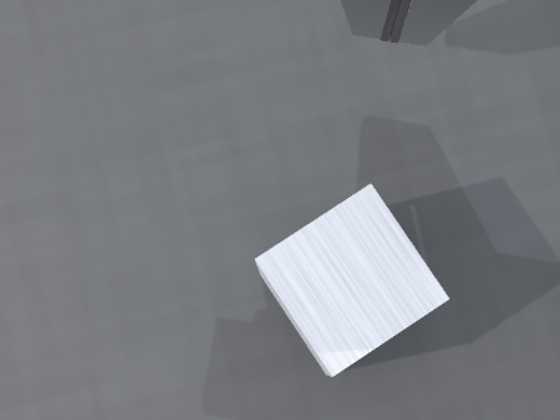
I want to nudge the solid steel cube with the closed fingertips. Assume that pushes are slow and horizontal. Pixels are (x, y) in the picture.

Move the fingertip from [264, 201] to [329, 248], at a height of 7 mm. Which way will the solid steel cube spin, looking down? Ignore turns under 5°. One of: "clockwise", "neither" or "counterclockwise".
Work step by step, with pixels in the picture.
In the picture, it goes mostly right.
The center of mass is at [346, 286].
The push's line passes above the center of mass.
Pushing right, above the center of mass, turns it clockwise.
Answer: clockwise
